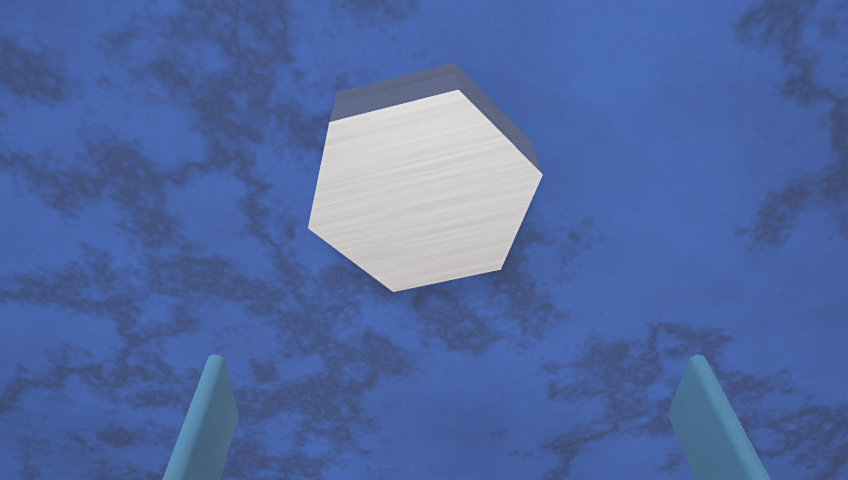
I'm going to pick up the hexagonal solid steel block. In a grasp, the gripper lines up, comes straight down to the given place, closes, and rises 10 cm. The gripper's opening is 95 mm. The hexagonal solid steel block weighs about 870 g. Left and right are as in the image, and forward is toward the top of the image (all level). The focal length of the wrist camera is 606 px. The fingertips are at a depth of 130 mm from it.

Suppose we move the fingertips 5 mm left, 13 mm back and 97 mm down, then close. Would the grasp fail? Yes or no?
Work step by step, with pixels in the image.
Open fingertips: (292, 199) and (558, 200)
Their height above the table: 18 mm
Way in: clear.
The fingers overlap it by 7 mm from their tips.
They meet a corner or a slope.
That's too steep for friction to hold.
Answer: Yes
